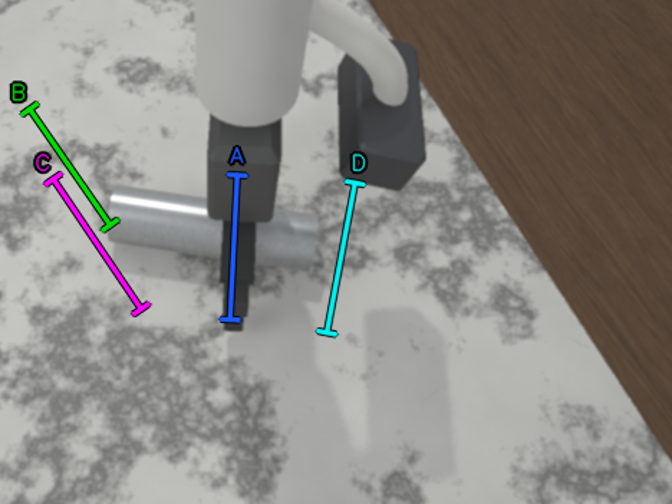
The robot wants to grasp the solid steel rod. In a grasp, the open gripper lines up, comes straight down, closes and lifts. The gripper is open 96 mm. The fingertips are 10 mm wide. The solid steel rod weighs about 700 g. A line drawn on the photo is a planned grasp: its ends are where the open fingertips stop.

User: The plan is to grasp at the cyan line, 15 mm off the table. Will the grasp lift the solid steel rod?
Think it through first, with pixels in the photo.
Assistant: Open fingertips: [326, 332] and [355, 182]
Way in: clear.
Between the pads: nothing. They close 10 mm to the side of it.
Answer: No
